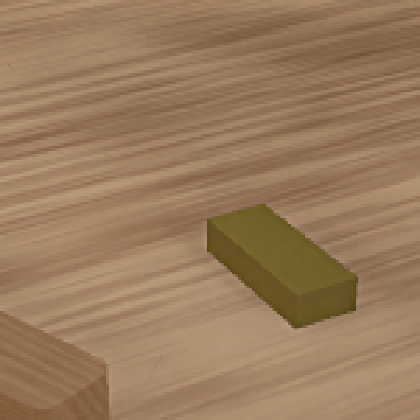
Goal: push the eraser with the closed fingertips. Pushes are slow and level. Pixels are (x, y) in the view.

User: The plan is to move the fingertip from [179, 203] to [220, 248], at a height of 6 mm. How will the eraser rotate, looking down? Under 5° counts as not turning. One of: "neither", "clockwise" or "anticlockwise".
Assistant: anticlockwise
